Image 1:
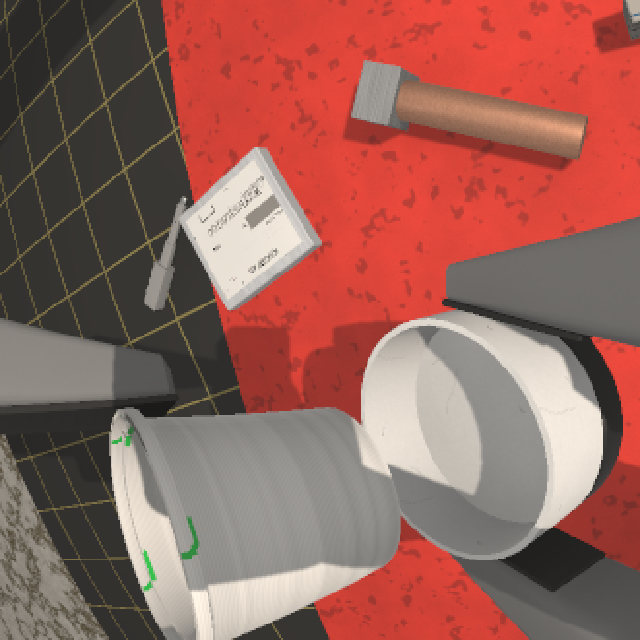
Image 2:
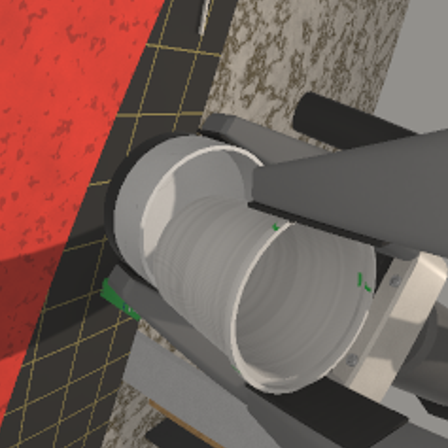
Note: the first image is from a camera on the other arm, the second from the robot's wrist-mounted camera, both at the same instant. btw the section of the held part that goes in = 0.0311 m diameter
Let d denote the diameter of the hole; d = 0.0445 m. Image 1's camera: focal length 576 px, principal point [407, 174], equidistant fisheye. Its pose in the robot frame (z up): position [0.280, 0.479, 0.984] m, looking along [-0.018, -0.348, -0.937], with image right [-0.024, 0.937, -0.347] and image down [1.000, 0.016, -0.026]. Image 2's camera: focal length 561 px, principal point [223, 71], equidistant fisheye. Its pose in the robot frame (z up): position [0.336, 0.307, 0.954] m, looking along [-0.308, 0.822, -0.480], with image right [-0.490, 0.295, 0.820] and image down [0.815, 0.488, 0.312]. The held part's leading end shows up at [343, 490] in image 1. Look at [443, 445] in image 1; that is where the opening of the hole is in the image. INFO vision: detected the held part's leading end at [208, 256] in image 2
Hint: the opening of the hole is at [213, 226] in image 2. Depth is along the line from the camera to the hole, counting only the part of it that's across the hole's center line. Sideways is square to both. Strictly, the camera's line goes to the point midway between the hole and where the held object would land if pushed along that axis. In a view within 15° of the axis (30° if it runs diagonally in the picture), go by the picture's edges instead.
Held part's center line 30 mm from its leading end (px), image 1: [182, 531]
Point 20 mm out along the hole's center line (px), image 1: [353, 483]
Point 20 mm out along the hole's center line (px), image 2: [259, 250]
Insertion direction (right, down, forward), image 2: [-0.58, -0.08, 0.81]
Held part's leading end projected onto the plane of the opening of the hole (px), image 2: [176, 236]
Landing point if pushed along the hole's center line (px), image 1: [406, 464]
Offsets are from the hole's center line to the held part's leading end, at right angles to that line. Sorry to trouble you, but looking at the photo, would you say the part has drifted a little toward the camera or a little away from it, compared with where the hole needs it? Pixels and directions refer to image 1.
away
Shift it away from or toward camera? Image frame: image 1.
Toward
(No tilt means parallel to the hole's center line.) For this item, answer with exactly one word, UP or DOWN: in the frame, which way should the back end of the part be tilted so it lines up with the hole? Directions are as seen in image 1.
DOWN
